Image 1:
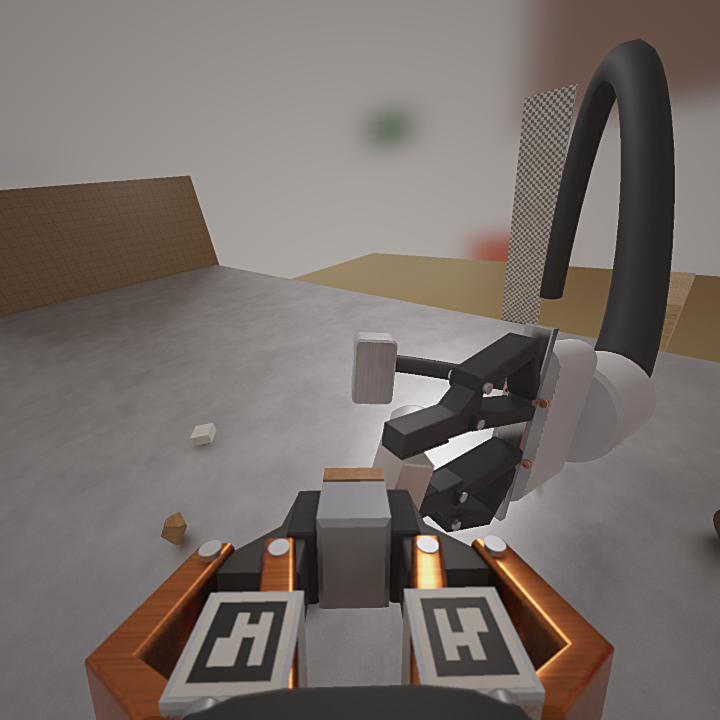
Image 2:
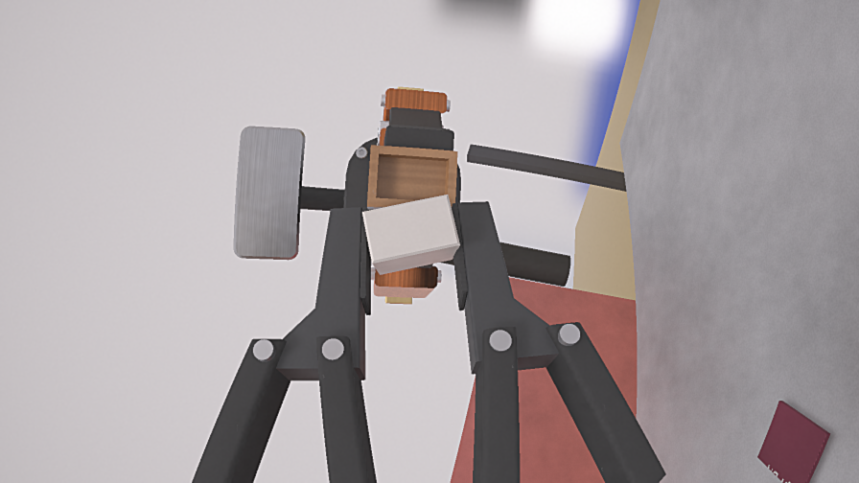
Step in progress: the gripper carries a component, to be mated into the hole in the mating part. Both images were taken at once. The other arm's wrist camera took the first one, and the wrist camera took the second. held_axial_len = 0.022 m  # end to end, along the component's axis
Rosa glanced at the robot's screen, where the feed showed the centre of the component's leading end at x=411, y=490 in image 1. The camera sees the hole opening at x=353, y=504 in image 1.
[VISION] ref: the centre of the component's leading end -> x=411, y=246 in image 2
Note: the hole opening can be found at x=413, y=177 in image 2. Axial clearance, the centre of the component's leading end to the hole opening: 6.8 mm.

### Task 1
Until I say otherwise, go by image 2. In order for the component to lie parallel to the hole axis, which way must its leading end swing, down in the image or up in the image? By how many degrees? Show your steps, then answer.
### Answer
Leading end at x=411, y=246
20 mm back along its center line: x=410, y=229
If it were straight, that would be at x=419, y=249
The difference has a component of 19.9 px up in the image
At about 4.4 px/mm, that's 19.9 / 4.4 = 4.5 mm
Its back end leans asin(4.5 / 20) = 13° that way, so its leading end points down in the image
=> Up, 13 deg
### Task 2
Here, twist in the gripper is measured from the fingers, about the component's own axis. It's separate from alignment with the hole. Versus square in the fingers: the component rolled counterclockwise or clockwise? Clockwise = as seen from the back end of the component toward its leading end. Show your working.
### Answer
Across its leading end, its midline runs from x=377, y=253 to x=445, y=239
Square in the fingers, that would run from x=377, y=247 to x=446, y=244
So it's rolled about 9° counterclockwise
=> Counterclockwise
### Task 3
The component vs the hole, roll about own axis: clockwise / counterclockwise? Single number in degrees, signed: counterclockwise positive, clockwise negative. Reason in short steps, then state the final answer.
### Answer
Across its leading end, its midline runs from x=377, y=253 to x=445, y=239
Matched to the hole, that would run from x=377, y=244 to x=446, y=247
So it's rolled about 14° counterclockwise
=> 14
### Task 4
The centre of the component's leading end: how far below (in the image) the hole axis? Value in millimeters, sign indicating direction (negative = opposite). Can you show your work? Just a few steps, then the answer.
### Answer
Leading end at x=411, y=246, hole at x=413, y=177
Gap along the axis ≈ 6.8 mm
Pushed straight in, it lands at x=409, y=245
Its miss has a component of 67.4 px down in the image
Scale that way ≈ 3.46 px/mm
Offset = 67.4 / 3.46 = 19.5 mm
=> 19.5
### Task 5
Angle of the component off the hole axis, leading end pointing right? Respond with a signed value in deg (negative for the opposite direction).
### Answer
6
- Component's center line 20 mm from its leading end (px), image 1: x=391, y=456
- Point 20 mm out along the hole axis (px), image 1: x=353, y=470
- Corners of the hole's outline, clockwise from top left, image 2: x=378, y=153, x=449, y=158, x=447, y=202, x=375, y=197
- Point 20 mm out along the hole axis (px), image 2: x=421, y=168
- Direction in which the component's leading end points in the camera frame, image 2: [-0.03, 0.19, 0.98]
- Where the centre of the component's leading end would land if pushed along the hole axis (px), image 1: x=415, y=503
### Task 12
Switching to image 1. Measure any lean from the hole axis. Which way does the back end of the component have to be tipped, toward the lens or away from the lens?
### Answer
Away from the lens
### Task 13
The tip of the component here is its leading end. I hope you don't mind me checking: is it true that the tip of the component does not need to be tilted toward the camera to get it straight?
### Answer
No
